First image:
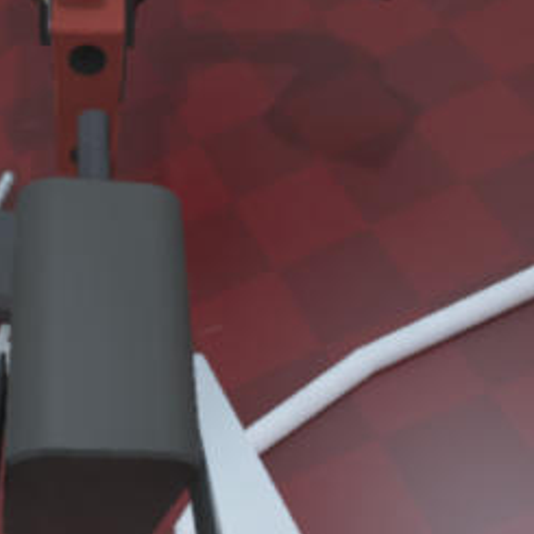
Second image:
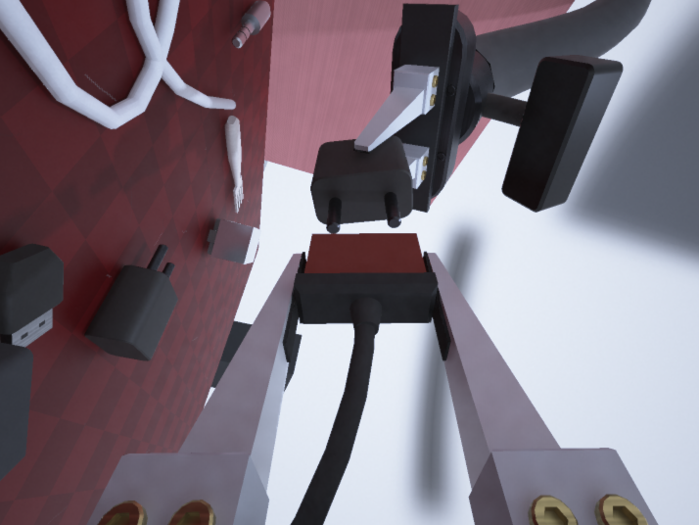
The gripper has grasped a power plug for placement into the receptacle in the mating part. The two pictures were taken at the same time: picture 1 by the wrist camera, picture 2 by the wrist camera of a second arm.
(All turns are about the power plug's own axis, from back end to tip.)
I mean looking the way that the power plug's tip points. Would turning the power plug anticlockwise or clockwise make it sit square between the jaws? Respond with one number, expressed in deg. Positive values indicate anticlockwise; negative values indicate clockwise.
6

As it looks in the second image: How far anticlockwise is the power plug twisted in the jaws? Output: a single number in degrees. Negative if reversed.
6

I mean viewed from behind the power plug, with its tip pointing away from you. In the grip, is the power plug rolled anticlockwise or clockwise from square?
clockwise

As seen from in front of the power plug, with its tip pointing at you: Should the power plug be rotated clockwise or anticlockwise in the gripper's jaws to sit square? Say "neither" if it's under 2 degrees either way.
clockwise

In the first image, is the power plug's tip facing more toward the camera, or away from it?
away
